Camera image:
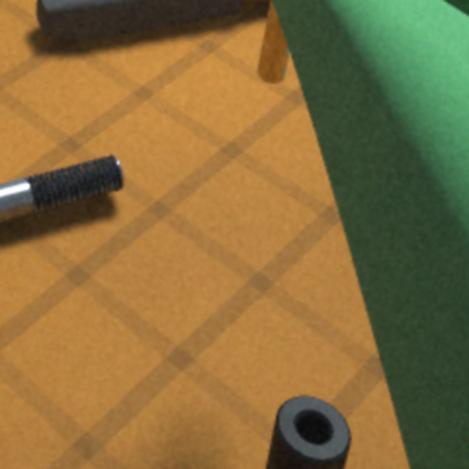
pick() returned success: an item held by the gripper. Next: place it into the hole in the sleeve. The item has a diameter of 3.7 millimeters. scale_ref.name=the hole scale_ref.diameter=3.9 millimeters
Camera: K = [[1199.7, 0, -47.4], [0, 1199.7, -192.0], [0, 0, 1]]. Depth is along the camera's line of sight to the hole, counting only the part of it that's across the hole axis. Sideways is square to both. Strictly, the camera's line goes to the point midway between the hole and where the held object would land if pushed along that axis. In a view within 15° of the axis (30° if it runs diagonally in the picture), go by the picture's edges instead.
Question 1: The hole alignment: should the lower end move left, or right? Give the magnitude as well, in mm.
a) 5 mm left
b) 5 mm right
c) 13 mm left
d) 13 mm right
d

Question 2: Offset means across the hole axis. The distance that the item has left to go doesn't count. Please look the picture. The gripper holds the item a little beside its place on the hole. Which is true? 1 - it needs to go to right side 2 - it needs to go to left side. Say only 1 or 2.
1

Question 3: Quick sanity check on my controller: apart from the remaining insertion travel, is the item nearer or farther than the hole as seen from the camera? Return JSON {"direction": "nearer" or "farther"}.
{"direction": "farther"}

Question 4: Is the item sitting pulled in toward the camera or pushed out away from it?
Pushed out away from the camera, 30 mm.

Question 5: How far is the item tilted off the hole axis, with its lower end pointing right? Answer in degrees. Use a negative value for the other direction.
-1
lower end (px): (270, 76)
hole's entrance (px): (313, 426)
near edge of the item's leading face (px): (268, 84)
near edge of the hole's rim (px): (311, 440)
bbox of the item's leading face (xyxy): [256, 67, 284, 85]
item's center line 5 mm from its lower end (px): (276, 47)
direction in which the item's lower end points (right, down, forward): [-0.03, 0.89, 0.46]
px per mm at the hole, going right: 8.8
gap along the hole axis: 27 mm
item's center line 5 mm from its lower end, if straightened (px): (275, 47)
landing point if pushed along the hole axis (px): (247, 219)
